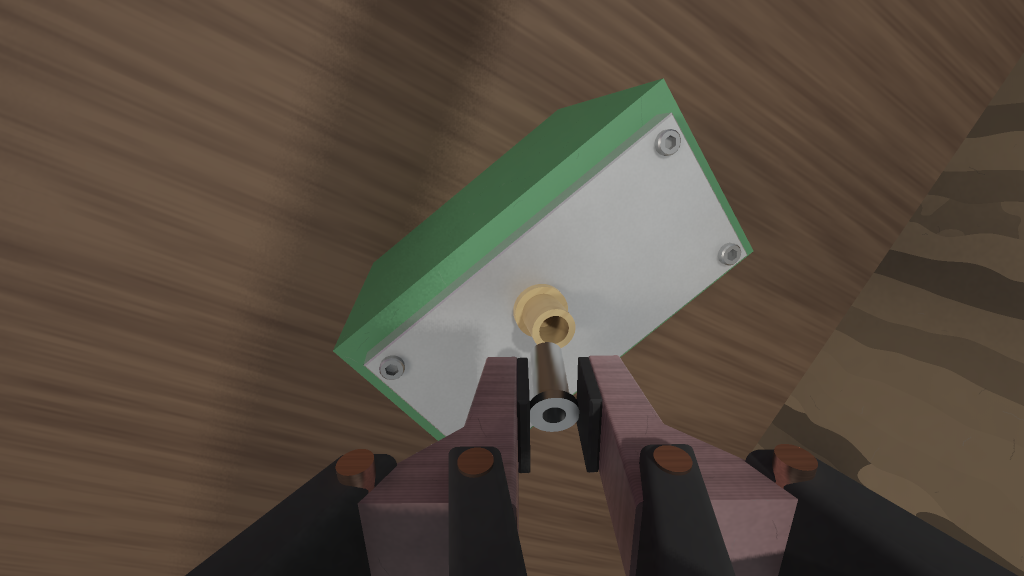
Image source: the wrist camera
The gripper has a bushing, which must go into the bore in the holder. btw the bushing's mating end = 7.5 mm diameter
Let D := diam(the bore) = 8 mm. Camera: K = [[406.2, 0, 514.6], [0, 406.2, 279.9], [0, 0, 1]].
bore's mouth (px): [554, 330]
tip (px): [546, 354]
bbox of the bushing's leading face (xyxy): [530, 342, 562, 365]
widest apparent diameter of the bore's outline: 31 px
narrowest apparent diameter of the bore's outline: 27 px
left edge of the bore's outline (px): [539, 331]
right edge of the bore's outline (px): [568, 328]
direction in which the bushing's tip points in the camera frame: [-0.03, -0.54, 0.84]
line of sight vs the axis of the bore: 30 deg
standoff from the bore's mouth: 9.7 mm
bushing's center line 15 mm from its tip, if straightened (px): [566, 389]
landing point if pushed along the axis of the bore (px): [535, 336]
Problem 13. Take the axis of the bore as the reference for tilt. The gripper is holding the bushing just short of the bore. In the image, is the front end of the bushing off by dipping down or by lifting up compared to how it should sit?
up
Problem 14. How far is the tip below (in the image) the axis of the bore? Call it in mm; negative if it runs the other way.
1.3
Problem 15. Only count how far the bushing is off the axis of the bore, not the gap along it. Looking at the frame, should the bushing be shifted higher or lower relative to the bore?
Higher
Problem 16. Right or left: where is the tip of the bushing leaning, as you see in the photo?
right
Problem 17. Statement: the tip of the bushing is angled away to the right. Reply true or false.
true
